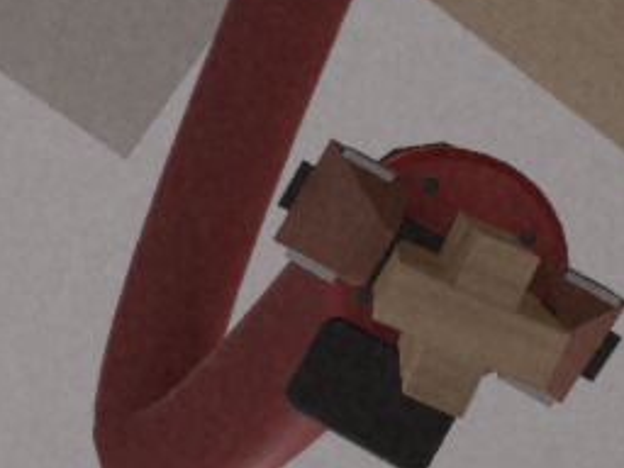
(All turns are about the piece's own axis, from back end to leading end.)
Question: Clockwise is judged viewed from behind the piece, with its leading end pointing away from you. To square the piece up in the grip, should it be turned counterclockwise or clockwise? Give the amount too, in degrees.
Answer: 6° counterclockwise
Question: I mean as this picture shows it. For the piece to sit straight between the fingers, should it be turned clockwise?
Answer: Yes
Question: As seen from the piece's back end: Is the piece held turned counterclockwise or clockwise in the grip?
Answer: Clockwise
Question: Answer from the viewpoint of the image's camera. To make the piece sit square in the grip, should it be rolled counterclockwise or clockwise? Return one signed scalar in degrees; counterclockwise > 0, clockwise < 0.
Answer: -6
